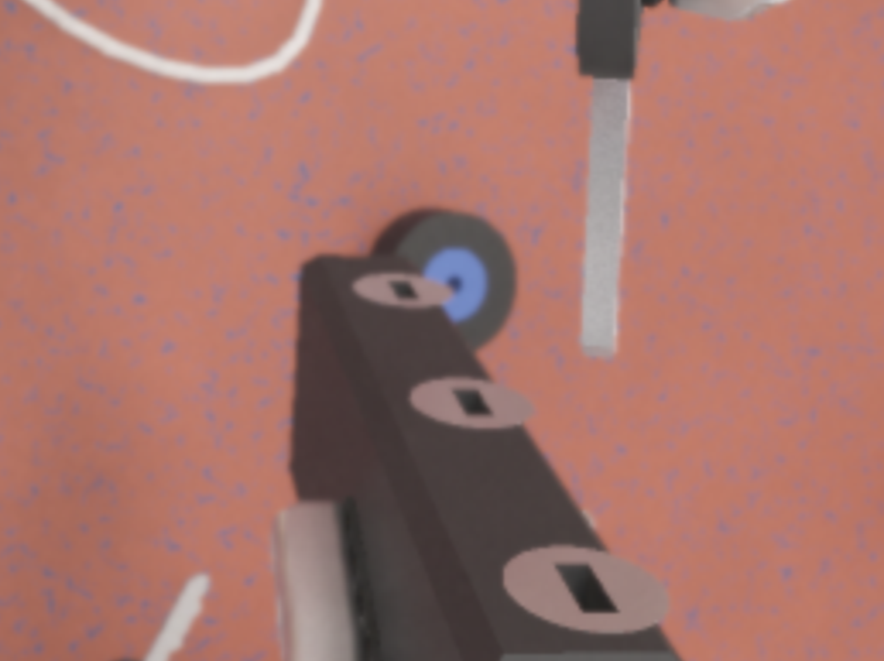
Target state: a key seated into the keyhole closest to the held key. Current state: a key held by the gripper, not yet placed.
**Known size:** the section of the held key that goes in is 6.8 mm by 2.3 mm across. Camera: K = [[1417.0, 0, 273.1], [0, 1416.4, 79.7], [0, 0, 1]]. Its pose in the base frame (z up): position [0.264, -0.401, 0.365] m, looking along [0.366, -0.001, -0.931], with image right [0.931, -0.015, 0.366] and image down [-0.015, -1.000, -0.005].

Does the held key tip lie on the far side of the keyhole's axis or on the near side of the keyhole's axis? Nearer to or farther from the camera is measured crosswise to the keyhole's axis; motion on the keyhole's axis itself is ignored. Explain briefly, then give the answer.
Tip at (599, 348), keyhole at (585, 587)
Gap along the axis ≈ 18.8 mm
Pushed straight in, it lands at (577, 574)
Its miss has a component of 12.0 px to the far side
Scale that way ≈ 6.25 px/mm
Offset = 12.0 / 6.25 = 1.9 mm
Answer: Far side
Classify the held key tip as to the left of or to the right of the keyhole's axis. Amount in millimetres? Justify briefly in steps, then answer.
Tip at (599, 348), keyhole at (585, 587)
Gap along the axis ≈ 18.8 mm
Pushed straight in, it lands at (577, 574)
Its miss has a component of 8.8 px left
Scale that way ≈ 13.15 px/mm
Offset = 8.8 / 13.15 = 0.7 mm
Answer: Left, 0.7 mm
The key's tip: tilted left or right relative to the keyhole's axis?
Right
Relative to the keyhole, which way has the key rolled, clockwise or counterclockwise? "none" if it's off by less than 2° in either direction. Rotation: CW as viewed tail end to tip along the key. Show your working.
Across its tip, its midline runs from (583, 346) to (614, 350)
Matched to the keyhole, that would run from (584, 350) to (613, 346)
So it's rolled about 22° clockwise
Answer: Clockwise
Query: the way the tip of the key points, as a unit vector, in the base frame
[0.23, -0.87, -0.43]
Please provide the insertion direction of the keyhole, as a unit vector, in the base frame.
[0.00, -0.98, -0.18]
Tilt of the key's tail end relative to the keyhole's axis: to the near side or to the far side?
Near side
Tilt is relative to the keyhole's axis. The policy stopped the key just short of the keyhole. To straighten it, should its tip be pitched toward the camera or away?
Its tip should be pitched toward the camera.
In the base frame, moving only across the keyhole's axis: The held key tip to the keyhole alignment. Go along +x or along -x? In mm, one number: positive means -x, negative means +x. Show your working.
Move right ≈ 0.7 mm, along [0.81, -0.11, 0.58]
Move to the far side ≈ -1.9 mm, along [0.59, 0.15, -0.80]
x: 0.7 × 0.81 + -1.9 × 0.59 = -0.6 mm
Answer: 0.6
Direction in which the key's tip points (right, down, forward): [0.07, 0.87, 0.49]
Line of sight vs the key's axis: 50°
